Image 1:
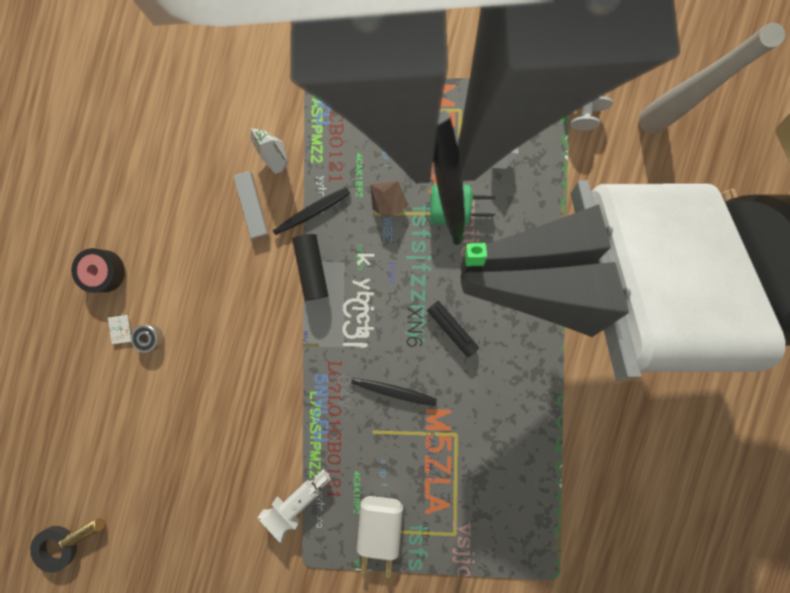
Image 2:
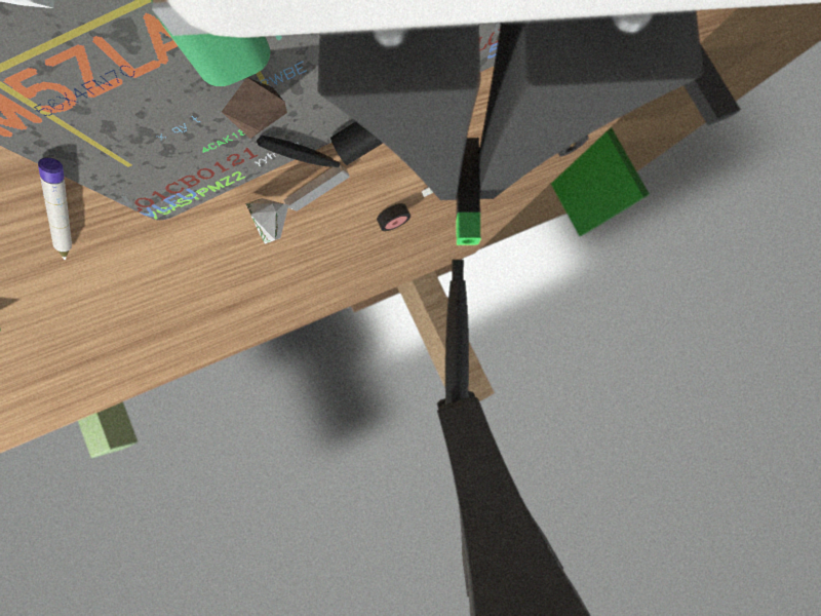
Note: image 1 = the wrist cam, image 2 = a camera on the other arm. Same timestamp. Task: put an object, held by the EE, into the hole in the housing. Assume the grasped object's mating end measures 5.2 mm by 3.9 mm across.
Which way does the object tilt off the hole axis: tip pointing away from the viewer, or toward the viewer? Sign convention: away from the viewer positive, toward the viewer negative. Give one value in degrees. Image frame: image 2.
-10

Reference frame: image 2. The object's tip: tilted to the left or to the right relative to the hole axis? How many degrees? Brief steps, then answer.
Tip at (457, 259)
30 mm back along its center line: (457, 347)
If it were straight, that would be at (459, 349)
The difference has a component of 2.1 px to the left
At about 3.01 px/mm, that's 2.1 / 3.01 = 0.7 mm
Its back end leans asin(0.7 / 30) = 1° that way, so its tip points to the right
So: 1 deg right

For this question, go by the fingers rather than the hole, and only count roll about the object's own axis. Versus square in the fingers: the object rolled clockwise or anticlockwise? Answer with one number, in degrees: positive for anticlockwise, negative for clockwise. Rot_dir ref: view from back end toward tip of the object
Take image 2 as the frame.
28

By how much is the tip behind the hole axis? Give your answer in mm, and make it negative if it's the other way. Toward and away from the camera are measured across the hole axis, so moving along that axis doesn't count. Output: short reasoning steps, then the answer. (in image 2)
Image 2: tip at (457, 259), hole at (468, 241)
Image 1: tip at (458, 241), hole at (476, 250)
Let g be the gap along the axis, d the offset away from image 2's camera, and s the offset to the right in image 2
s ≈ -3.4 mm
In image 2 it looks 5.7 mm out along the axis: 0.97 g + 0.24 d = 5.7
In image 1 it looks -8.9 mm across the axis (right is positive): -0.93 d + 0.38 s = -8.9
Solving: g = 3.9 mm, d = 8.2 mm
So: 8.2

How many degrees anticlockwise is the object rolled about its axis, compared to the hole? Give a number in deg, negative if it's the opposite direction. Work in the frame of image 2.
28

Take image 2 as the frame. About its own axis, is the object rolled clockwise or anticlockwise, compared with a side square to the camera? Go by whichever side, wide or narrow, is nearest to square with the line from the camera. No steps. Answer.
anticlockwise
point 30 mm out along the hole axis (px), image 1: (487, 209)
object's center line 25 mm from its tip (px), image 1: (453, 206)
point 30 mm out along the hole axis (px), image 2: (469, 337)
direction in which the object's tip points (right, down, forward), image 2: [0.00, -1.00, -0.09]
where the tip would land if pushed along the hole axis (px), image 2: (457, 248)
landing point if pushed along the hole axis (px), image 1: (457, 245)
